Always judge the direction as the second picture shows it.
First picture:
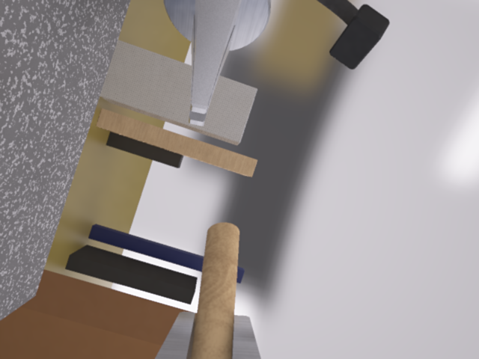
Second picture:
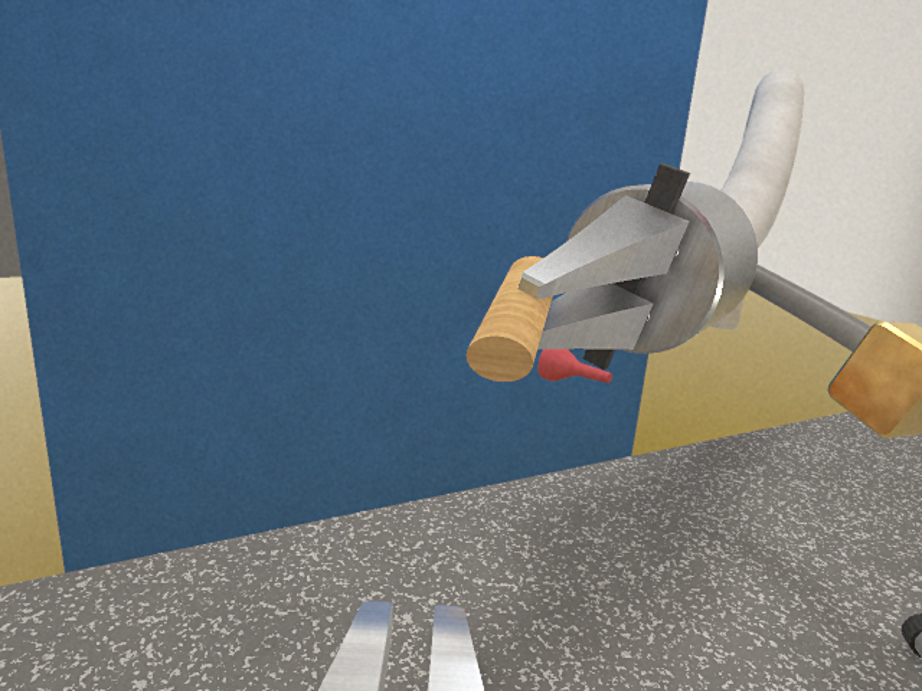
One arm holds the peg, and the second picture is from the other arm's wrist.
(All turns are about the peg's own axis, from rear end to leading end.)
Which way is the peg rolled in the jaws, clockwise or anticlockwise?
anticlockwise
